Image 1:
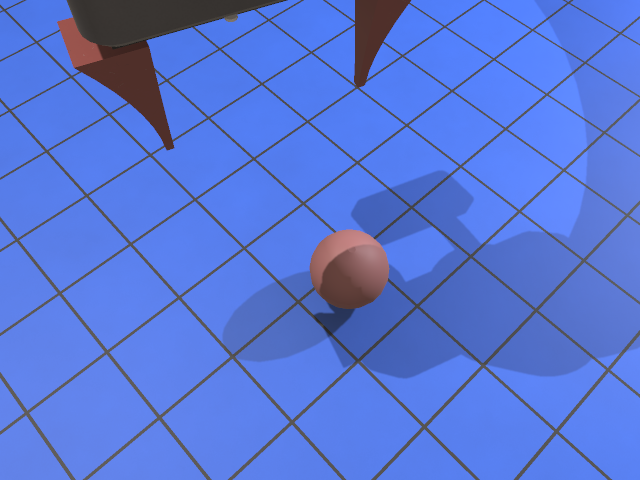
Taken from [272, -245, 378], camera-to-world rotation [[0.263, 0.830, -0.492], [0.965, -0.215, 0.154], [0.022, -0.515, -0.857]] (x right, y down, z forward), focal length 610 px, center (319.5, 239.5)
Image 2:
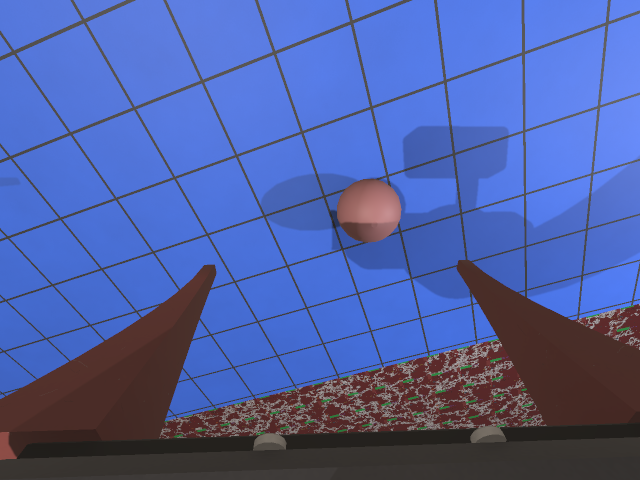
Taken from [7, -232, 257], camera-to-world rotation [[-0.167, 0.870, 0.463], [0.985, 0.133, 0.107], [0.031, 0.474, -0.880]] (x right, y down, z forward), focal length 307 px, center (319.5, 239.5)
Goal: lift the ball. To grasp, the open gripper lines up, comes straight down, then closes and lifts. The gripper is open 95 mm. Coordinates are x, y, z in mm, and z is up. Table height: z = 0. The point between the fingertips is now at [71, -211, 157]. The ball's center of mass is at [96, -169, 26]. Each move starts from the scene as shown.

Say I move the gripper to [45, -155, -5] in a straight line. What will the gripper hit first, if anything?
The table

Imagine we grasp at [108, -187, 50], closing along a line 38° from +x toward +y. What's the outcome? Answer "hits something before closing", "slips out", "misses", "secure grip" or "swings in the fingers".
misses

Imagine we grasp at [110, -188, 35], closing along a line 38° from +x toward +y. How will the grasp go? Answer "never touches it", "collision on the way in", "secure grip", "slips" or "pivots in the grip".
slips

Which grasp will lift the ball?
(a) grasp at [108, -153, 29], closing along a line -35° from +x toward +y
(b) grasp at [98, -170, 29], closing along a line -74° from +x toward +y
(b)

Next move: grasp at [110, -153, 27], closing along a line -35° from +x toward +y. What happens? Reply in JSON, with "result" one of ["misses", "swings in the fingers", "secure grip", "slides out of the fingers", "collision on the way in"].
{"result": "slides out of the fingers"}

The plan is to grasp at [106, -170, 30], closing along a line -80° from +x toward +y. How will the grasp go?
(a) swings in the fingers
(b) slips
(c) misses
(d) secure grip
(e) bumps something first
d

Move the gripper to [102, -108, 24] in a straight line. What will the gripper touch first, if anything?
The ball

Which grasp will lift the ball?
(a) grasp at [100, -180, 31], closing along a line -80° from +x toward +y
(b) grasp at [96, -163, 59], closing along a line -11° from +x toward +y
(a)

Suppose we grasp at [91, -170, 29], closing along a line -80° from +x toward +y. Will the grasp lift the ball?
Yes.

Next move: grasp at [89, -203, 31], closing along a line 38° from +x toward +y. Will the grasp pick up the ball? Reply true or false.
false
